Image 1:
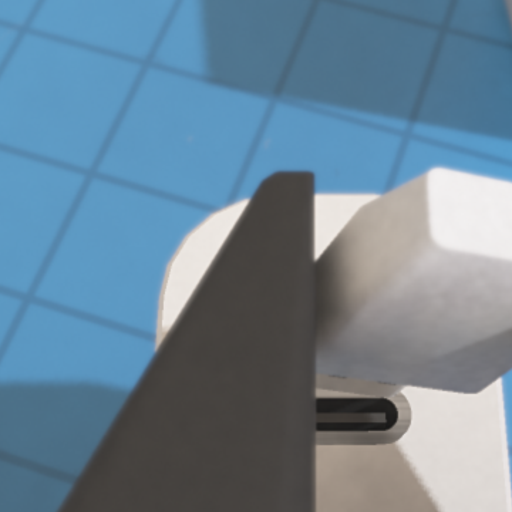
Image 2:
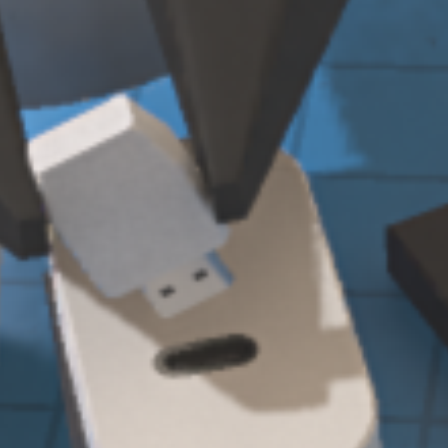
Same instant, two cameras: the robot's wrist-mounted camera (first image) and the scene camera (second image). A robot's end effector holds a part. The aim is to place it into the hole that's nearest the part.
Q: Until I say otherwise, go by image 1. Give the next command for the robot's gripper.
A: Tilt the part's upper end 21° left and 2° to the near side, pivoting on its tip. Then push it straight in.
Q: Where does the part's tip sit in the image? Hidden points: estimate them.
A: (346,377)
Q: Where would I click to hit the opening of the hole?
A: (343,414)
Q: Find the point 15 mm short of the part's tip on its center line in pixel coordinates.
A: (439,292)
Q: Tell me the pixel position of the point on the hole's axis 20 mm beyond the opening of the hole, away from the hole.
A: (348,309)
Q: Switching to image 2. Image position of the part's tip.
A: (197,296)
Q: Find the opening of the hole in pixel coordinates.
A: (205,356)
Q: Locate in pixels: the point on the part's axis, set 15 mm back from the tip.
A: (126,198)
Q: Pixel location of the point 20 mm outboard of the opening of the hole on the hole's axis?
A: (185,202)
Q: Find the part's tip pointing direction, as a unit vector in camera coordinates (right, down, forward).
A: [0.36, 0.56, 0.74]
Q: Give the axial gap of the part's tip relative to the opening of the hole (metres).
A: 0.0080 m
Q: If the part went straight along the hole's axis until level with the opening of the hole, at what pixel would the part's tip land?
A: (205,356)
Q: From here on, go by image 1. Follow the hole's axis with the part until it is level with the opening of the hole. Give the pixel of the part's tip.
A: (344,414)
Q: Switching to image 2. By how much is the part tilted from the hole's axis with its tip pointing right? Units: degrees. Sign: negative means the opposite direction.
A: 21
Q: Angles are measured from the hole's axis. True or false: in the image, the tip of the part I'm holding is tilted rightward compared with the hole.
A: True
